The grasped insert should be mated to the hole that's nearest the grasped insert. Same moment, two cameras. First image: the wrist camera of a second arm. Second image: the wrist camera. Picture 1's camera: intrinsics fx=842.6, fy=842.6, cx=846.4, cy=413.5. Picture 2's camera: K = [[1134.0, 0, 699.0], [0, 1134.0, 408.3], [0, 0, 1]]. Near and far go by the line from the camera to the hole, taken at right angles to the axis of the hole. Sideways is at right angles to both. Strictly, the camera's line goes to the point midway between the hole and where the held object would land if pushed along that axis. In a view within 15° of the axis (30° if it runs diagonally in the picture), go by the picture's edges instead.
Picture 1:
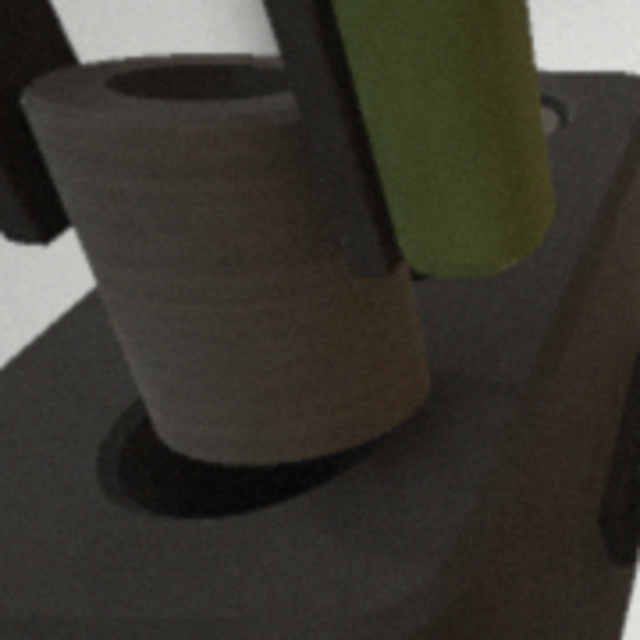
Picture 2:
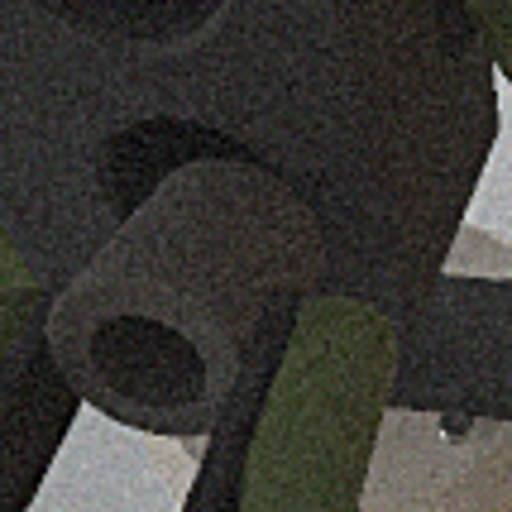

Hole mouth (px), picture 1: (262, 414)
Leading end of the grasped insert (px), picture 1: (301, 395)
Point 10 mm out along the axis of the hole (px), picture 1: (192, 300)
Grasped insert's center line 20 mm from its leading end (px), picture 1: (214, 96)
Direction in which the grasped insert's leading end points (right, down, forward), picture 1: [-0.10, 0.84, 0.53]
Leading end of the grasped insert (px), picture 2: (238, 237)
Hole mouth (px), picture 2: (202, 205)
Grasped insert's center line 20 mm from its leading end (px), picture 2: (152, 357)
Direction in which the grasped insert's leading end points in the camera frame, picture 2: [0.03, -0.61, 0.79]
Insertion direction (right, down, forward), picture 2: [0.12, -0.74, 0.67]
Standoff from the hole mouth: 2.9 mm
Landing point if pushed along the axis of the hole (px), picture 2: (250, 218)
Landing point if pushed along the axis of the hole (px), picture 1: (318, 425)

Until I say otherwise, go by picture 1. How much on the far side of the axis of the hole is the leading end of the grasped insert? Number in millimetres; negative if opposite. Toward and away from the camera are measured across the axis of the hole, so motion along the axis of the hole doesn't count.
-3.8

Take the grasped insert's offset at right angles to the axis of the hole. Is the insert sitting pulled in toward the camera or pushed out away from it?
Pulled in toward the camera, 3.8 mm.

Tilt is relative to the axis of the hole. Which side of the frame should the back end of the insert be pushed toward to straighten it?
Left

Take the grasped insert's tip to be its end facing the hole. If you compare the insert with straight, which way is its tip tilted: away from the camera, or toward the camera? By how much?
Toward the camera, 4 degrees

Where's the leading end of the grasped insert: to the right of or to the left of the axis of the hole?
Right

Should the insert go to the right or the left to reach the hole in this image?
The left
